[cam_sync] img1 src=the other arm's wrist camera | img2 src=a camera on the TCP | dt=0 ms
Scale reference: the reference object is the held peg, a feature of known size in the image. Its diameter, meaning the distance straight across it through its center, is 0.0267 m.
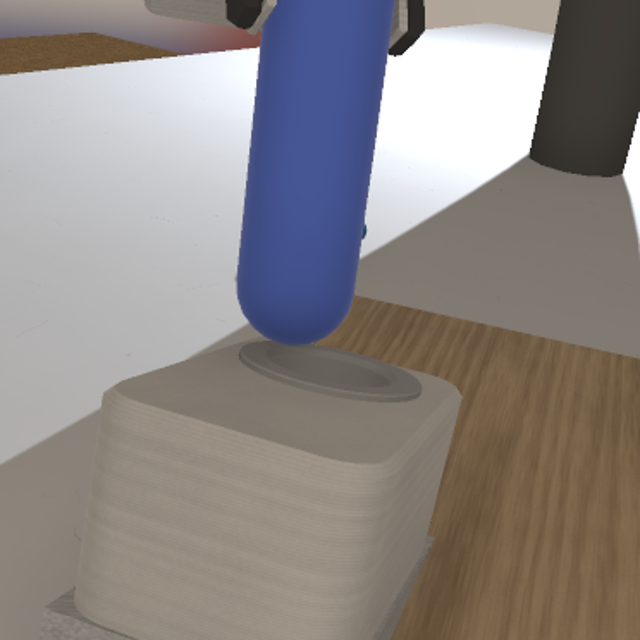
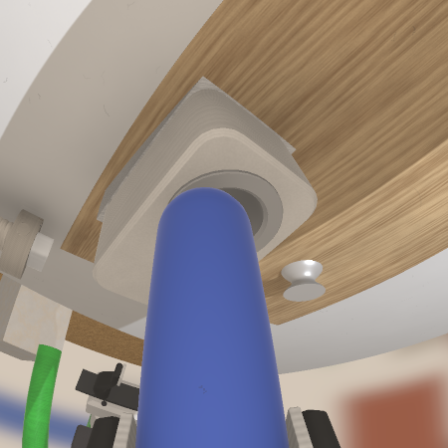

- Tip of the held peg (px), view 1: (288, 342)
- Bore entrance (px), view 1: (331, 365)
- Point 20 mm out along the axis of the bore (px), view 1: (350, 277)
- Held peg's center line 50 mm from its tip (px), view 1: (316, 115)
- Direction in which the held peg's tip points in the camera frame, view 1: [-0.13, 0.95, 0.29]
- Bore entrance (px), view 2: (224, 224)
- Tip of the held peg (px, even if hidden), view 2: (203, 205)
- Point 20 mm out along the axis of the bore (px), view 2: (234, 268)
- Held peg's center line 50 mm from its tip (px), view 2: (208, 355)
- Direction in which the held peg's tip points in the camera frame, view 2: [-0.03, -0.59, 0.80]
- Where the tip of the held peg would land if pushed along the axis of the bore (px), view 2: (203, 202)
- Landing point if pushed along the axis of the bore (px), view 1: (287, 350)

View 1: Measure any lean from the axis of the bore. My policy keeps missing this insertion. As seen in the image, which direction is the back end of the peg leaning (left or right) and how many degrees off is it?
Left, 4 degrees

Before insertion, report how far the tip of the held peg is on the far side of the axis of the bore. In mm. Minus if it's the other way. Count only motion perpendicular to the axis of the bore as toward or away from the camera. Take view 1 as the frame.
6.4

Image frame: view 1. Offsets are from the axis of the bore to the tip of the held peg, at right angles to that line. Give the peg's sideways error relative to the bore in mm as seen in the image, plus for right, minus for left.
-10.6 mm

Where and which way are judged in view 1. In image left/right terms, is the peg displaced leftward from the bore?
Yes

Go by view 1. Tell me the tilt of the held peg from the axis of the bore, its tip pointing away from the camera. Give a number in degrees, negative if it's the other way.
2

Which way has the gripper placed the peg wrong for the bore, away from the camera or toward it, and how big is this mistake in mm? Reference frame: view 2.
Toward the camera, 11.0 mm.

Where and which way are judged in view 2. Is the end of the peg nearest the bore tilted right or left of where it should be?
right

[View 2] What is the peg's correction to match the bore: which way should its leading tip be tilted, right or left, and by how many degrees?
Left, 4 degrees
